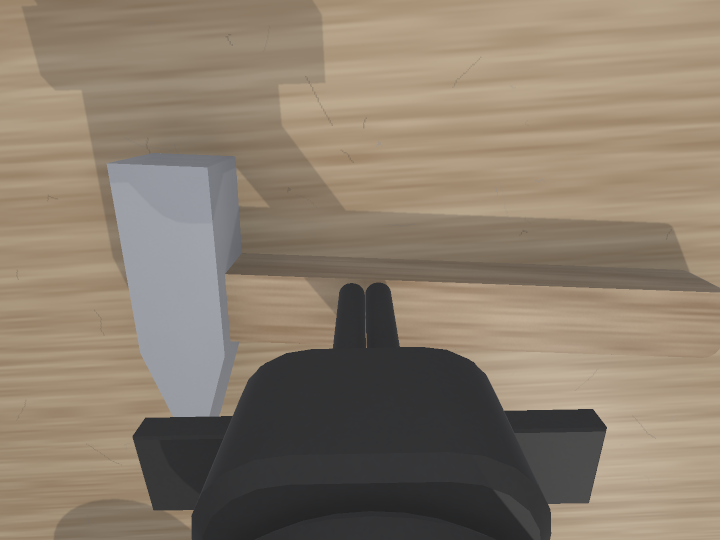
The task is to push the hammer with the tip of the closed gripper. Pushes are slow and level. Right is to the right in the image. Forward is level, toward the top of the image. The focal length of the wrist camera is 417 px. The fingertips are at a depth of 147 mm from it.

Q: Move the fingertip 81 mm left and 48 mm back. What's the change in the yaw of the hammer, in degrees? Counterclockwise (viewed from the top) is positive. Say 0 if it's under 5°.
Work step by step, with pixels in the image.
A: The push goes from (365, 306) to (160, 415).
In the image, it goes mostly left.
The center of mass is at (219, 290). Projected to the push's height, it's at (211, 301).
The push's line passes below the center of mass.
Pushing left, below the center of mass, turns it clockwise.
Answer: -22

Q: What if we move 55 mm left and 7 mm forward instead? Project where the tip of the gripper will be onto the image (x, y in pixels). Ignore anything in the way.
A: (207, 287)

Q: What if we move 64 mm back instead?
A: (364, 446)

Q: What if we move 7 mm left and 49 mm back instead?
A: (347, 418)

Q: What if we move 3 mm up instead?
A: (365, 309)

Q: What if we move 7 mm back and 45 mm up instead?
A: (367, 408)

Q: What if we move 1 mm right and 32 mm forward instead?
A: (368, 217)

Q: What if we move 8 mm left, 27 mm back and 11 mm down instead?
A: (344, 353)
